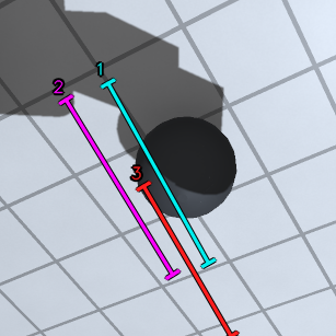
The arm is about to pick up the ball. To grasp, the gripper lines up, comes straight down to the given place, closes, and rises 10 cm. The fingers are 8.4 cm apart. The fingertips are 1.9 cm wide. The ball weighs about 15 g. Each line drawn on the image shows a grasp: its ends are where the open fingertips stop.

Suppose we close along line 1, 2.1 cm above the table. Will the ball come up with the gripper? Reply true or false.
true
